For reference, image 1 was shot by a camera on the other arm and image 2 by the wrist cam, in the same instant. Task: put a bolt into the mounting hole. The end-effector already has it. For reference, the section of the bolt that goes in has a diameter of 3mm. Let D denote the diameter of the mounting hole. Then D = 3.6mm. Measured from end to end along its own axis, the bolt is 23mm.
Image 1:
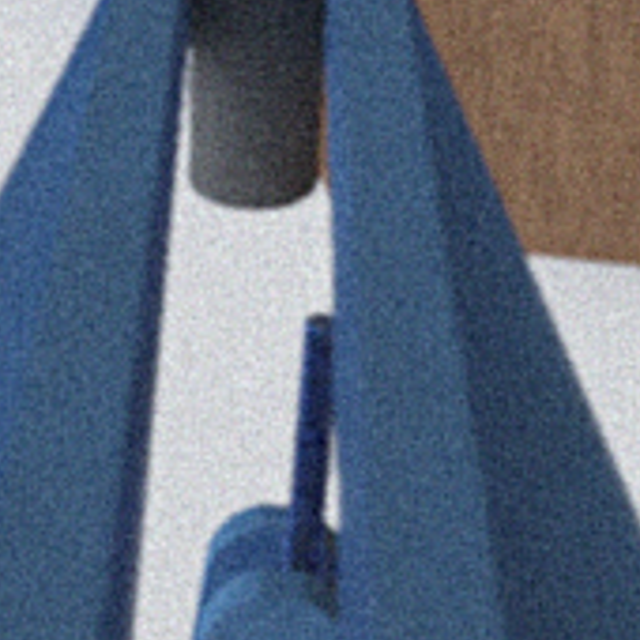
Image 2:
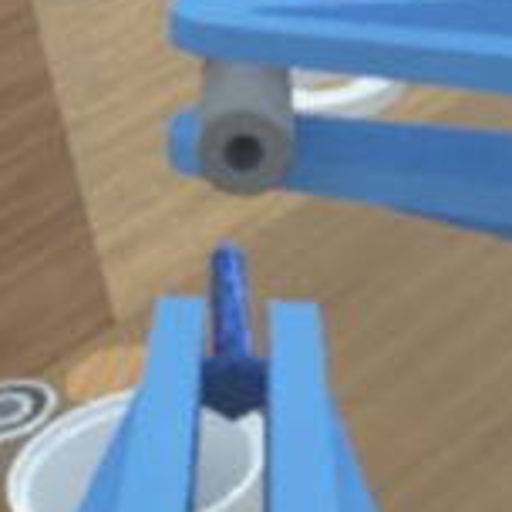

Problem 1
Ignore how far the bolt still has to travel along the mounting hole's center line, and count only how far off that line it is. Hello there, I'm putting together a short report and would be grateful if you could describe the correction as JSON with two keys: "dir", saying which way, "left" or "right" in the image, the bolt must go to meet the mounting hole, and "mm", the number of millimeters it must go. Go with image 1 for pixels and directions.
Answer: {"dir": "left", "mm": 5}
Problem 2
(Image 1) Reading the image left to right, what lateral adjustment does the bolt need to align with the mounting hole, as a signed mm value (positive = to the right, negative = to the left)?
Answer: -5 mm
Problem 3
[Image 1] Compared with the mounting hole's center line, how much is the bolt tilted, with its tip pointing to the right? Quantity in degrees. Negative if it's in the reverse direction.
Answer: 2
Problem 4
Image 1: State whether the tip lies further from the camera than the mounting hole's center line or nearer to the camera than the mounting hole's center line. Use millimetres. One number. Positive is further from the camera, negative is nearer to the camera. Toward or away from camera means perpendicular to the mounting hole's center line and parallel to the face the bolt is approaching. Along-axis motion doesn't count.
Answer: 1
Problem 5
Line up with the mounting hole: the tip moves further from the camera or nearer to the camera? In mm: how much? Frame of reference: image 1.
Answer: Nearer, 1 mm
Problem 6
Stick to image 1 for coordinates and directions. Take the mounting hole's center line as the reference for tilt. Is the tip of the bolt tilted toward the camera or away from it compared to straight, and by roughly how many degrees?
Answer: Away from the camera, 3°
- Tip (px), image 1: (323, 321)
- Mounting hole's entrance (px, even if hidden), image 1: (252, 185)
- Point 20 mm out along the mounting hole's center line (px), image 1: (244, 440)
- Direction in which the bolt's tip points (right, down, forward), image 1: [0.08, -0.95, -0.30]
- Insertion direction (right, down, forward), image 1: [0.04, -0.94, -0.35]
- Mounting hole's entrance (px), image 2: (243, 153)
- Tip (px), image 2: (226, 259)
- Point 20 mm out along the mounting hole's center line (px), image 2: (239, 253)
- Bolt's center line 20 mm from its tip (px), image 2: (233, 371)
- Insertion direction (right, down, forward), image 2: [0.01, -0.55, 0.83]
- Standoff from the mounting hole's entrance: 11 mm
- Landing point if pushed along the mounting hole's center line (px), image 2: (229, 206)
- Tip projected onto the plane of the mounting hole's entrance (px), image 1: (330, 181)
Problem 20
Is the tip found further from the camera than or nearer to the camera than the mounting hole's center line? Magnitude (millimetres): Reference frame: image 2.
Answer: Further, 5 mm
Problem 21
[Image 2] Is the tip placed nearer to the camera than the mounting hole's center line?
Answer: No
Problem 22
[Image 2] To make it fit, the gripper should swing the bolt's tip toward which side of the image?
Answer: Right
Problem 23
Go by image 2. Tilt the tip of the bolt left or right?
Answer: Right
